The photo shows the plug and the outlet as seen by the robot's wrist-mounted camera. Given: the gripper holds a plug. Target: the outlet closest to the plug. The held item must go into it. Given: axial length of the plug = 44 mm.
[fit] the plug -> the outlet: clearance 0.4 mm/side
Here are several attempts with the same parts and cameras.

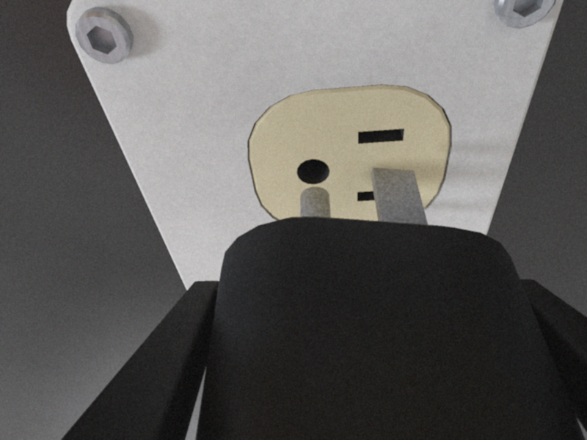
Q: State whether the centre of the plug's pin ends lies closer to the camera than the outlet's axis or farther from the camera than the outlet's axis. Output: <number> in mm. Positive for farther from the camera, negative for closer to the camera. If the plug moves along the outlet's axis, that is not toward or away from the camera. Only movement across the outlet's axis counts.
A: 1.6
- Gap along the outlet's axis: 5.2 mm

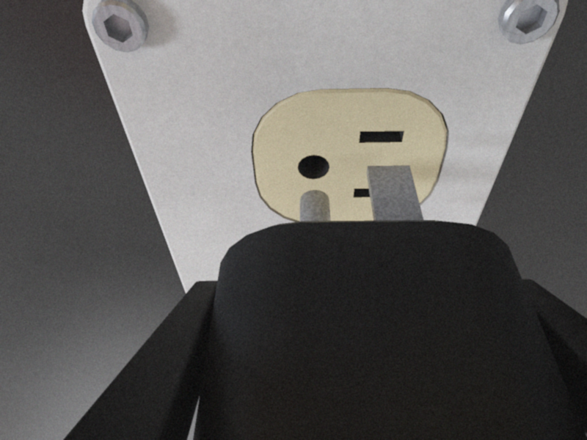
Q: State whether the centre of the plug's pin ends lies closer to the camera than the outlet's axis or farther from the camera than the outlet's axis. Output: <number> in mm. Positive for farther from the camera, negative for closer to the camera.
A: 0.0
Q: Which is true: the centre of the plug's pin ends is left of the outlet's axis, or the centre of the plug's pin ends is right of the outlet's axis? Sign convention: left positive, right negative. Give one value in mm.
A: 0.0
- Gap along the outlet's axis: 7.7 mm

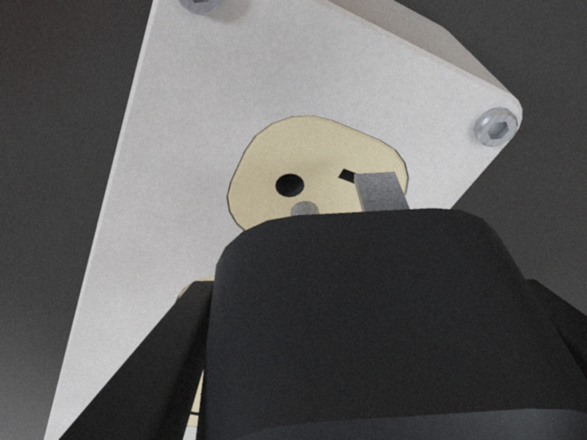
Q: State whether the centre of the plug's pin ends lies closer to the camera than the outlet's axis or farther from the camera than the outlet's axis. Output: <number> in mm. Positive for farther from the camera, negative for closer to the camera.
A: -4.8
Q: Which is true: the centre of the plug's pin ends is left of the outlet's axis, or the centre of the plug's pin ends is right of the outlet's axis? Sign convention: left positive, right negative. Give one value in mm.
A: -3.5
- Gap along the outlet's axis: 11.0 mm

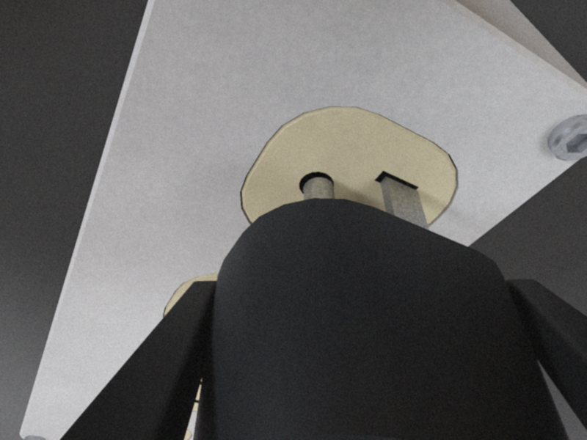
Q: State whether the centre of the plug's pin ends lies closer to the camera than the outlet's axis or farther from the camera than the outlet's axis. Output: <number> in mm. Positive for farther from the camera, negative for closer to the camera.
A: 0.2
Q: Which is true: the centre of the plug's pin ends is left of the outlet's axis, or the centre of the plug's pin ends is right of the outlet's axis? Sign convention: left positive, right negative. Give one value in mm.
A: -0.3
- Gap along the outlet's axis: 0.2 mm

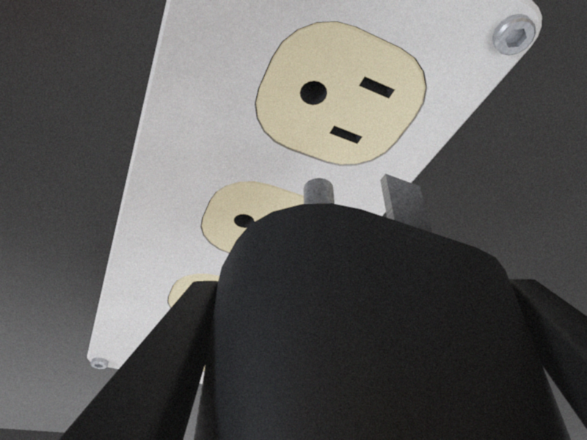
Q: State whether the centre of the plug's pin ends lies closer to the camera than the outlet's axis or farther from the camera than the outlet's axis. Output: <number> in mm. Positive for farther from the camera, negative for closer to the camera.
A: -0.3
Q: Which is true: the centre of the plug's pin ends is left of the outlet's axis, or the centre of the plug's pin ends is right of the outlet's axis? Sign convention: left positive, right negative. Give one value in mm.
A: -0.3
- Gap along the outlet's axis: 28.0 mm

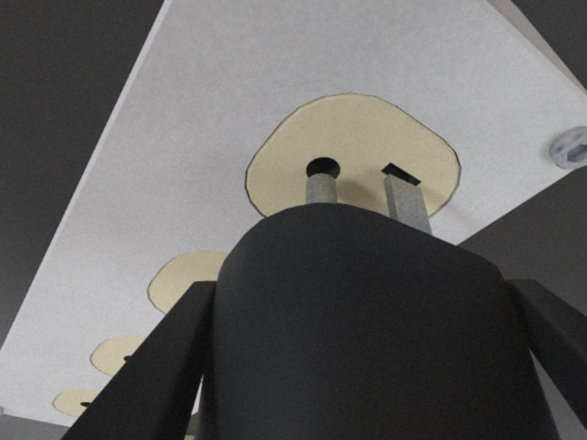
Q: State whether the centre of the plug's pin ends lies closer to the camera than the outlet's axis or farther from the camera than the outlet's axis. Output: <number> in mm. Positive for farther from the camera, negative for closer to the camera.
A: -0.1
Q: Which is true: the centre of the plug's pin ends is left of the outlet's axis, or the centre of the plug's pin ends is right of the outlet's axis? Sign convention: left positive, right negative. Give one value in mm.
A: 0.1
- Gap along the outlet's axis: 2.2 mm

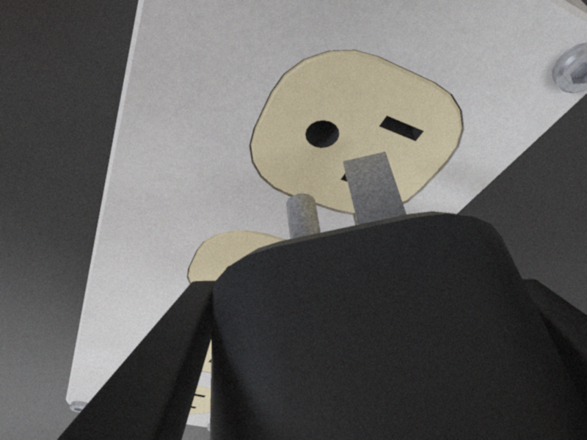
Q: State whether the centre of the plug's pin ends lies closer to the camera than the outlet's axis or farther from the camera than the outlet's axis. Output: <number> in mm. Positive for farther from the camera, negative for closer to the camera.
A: 2.7
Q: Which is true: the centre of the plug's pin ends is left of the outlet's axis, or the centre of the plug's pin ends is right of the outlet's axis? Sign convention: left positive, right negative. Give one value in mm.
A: 3.6
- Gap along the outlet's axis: 7.8 mm

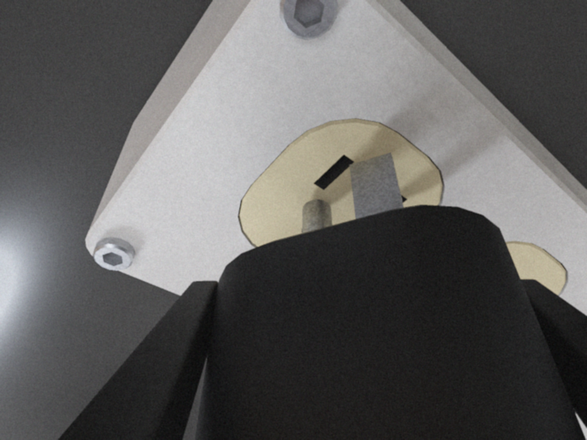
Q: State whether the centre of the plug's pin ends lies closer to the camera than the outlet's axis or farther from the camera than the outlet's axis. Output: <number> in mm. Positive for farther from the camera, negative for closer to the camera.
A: -3.5
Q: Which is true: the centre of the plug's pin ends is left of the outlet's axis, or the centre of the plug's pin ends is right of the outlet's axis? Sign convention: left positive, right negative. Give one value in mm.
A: -2.1
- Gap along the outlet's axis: 1.4 mm
